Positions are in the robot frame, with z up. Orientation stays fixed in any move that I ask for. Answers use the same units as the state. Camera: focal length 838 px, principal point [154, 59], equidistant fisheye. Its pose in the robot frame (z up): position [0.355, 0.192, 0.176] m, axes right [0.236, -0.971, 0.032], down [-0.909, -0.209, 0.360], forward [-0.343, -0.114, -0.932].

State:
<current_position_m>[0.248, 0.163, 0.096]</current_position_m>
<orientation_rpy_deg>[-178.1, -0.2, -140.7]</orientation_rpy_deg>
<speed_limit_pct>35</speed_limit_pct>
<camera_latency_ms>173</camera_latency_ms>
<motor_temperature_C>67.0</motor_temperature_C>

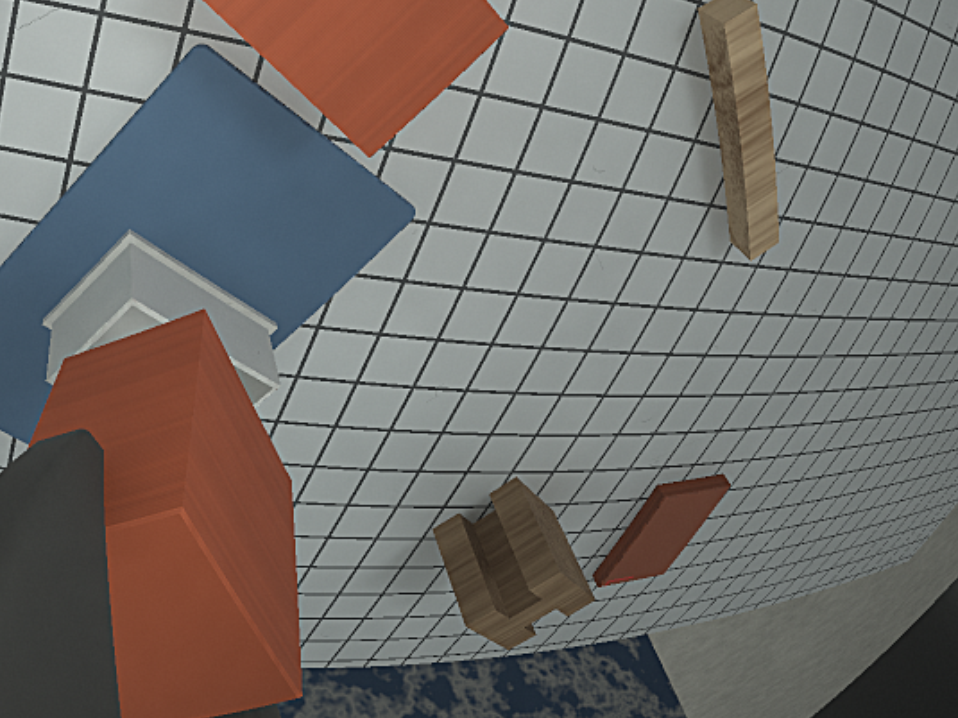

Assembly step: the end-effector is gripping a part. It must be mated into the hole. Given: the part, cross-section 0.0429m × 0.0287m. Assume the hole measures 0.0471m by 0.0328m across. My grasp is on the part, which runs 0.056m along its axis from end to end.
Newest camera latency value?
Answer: 173 ms

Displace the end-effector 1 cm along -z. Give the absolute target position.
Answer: [0.248, 0.163, 0.086]
